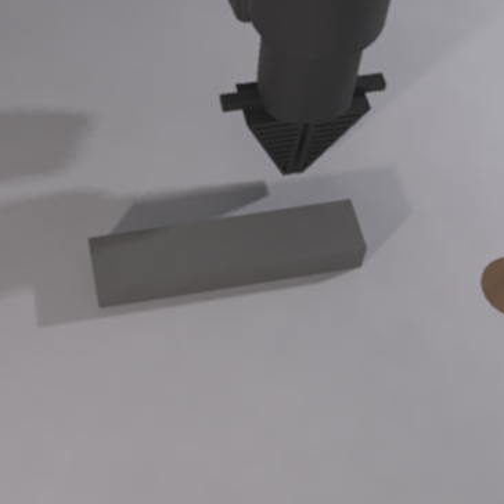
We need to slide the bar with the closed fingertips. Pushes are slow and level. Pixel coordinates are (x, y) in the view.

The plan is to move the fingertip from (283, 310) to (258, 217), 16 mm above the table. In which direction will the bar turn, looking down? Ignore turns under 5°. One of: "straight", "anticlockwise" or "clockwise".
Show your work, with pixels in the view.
In the view, it goes mostly up.
The center of mass is at (226, 252). Projected to the push's height, it's at (227, 247).
The push's line passes right of the center of mass.
Pushing up, right of the center of mass, turns it counterclockwise.
Answer: anticlockwise
